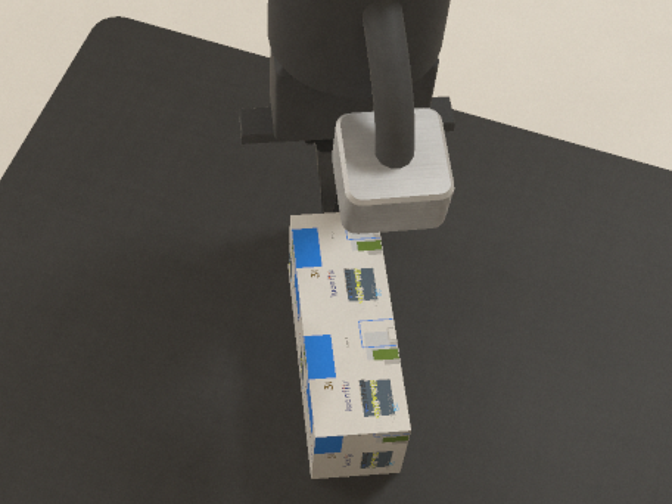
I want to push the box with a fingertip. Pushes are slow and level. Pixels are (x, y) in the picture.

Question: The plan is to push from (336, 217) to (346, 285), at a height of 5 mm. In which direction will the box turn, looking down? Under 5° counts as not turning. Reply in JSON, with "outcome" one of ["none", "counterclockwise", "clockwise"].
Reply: {"outcome": "none"}
